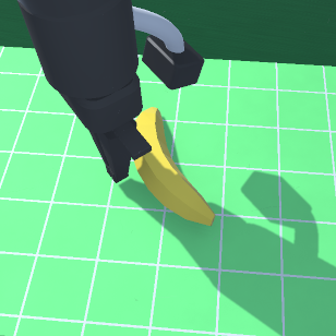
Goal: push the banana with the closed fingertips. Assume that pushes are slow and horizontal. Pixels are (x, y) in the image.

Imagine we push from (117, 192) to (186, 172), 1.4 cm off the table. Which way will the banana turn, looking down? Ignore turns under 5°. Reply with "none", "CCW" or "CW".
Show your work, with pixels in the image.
In the image, it goes mostly right.
The center of mass is at (161, 163).
The push's line passes below the center of mass.
Pushing right, below the center of mass, turns it counterclockwise.
Answer: CCW
